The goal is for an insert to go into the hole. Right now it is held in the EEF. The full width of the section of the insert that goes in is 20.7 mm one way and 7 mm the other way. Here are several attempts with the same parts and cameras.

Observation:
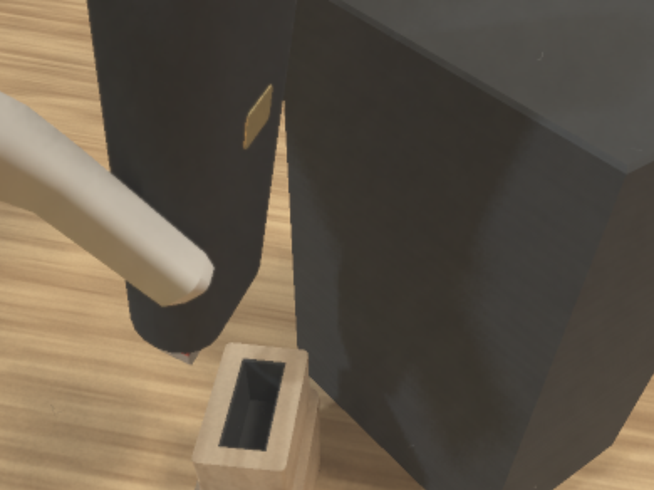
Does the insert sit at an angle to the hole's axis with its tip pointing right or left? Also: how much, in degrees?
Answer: left, 8.3°
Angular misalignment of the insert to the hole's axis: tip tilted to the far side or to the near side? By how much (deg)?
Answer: far side, 14.0°
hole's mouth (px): [253, 402]
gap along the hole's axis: 1.2 cm

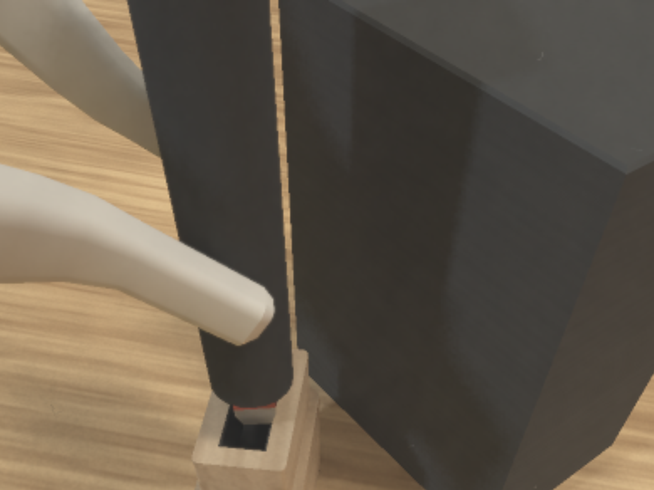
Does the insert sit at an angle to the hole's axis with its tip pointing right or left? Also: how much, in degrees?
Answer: 0.0°
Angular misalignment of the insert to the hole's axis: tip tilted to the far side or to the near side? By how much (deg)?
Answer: 0.0°
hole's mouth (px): [253, 402]
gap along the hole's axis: 0.0 cm

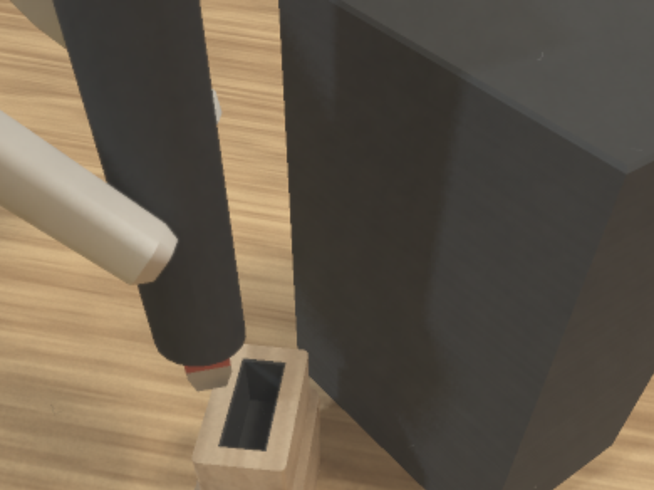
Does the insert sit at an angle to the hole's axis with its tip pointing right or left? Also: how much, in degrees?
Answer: 0.0°
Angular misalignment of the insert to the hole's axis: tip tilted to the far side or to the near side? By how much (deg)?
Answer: 0.0°
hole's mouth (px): [253, 402]
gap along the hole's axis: 0.9 cm
